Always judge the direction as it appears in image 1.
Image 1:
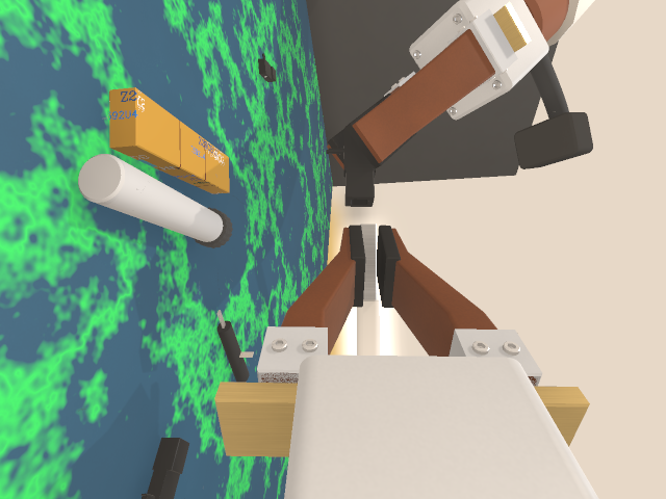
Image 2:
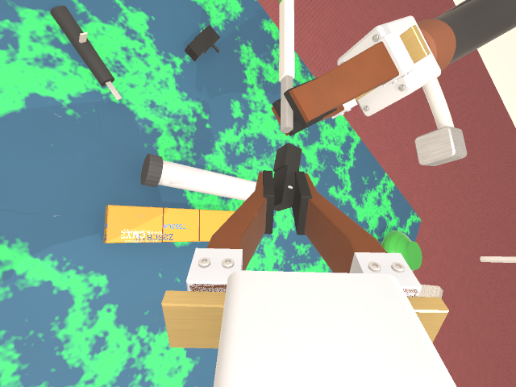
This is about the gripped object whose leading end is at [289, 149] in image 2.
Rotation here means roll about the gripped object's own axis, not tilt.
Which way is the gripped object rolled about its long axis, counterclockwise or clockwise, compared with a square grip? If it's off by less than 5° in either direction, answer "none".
Counterclockwise
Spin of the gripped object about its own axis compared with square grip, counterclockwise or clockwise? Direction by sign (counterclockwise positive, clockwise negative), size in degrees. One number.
27.7
